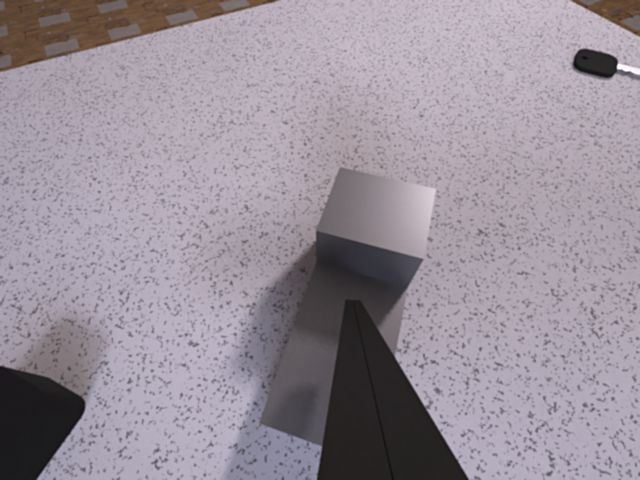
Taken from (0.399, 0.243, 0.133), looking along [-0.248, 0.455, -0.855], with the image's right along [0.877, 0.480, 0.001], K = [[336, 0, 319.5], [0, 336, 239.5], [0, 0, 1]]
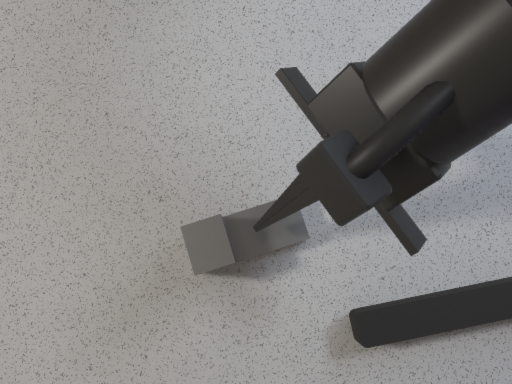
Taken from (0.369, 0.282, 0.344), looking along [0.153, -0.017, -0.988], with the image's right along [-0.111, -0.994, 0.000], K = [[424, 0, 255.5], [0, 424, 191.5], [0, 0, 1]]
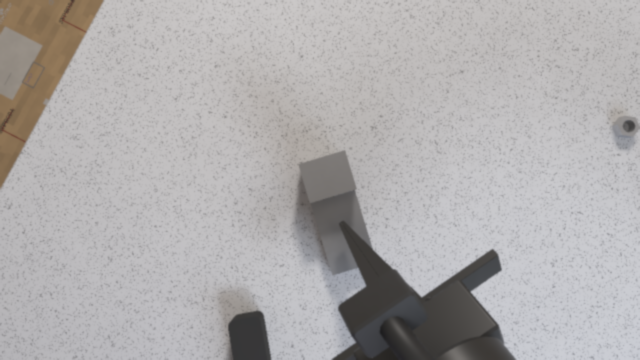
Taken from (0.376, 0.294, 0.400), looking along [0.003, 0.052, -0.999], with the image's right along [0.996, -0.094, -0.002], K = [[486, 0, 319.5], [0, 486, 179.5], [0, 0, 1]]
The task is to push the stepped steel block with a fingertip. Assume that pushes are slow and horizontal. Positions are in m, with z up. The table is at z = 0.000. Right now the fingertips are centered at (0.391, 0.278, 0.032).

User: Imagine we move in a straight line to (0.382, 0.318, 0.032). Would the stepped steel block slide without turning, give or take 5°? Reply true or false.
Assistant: true

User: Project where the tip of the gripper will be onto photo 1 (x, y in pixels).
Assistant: (376, 209)

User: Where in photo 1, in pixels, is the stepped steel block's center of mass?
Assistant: (358, 283)
